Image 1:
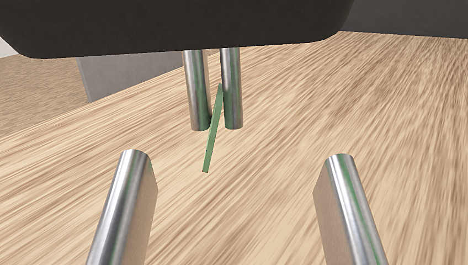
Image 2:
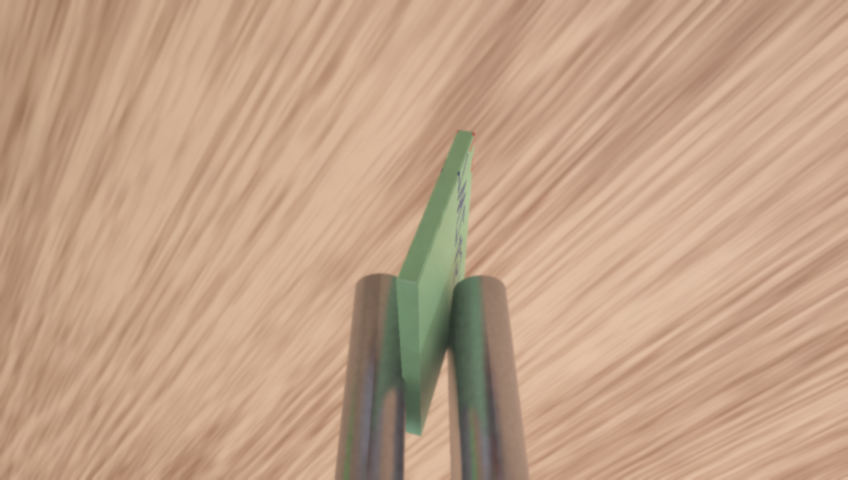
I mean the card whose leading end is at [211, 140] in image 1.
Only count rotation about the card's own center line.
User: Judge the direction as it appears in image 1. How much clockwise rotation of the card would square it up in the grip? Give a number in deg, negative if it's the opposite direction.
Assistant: -16
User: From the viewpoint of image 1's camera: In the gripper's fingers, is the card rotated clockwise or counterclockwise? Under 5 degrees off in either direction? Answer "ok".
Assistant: clockwise
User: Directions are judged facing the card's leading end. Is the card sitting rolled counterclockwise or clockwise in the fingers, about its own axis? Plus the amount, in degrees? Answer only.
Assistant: clockwise, 16 degrees
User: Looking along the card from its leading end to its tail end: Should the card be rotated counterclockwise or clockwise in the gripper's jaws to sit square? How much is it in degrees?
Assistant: counterclockwise, 16 degrees
